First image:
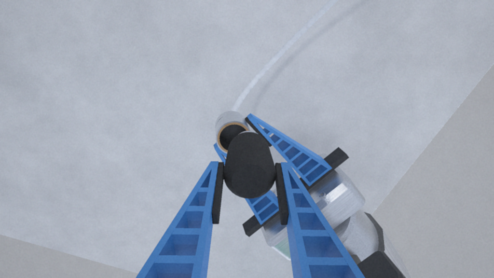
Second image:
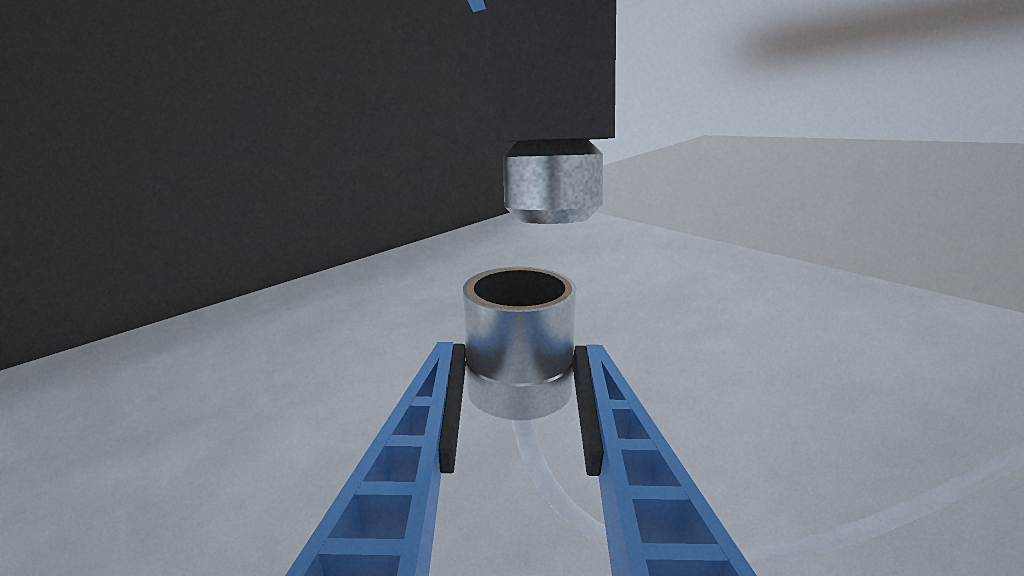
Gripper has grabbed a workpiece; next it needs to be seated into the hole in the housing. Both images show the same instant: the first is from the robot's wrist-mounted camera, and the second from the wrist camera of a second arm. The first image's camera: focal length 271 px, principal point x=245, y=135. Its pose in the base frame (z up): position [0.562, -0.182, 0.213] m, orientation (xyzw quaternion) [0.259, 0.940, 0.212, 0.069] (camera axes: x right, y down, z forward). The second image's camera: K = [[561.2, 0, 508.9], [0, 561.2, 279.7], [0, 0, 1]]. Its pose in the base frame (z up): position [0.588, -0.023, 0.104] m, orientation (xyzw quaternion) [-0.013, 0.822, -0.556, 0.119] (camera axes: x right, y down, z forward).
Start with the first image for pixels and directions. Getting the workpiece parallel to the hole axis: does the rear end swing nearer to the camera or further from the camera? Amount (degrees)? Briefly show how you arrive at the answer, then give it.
If it were straight, the workpiece would be seen about 24° from end-on
It's seen about 16° from end-on
Its rear end leans 24 - 16 = 8° nearer to the camera, so its tip points further from the camera
=> Further, 8°
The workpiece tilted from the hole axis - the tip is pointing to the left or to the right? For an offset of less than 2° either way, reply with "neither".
Right
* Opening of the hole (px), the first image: x=234, y=138
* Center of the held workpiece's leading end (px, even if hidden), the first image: x=248, y=144
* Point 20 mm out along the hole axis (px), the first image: x=237, y=151
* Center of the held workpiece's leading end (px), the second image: x=553, y=219
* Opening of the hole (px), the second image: x=519, y=287
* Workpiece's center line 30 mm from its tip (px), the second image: x=551, y=42
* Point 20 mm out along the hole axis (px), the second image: x=519, y=186
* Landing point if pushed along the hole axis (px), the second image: x=551, y=294
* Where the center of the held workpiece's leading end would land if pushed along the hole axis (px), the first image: x=245, y=135
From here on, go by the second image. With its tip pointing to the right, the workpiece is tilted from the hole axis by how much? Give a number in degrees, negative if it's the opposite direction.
2
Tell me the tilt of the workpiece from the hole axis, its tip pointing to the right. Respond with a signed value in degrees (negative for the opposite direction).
2
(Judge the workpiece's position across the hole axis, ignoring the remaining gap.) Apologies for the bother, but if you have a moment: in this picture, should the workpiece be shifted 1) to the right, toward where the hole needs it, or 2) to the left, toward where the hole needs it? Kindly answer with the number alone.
2
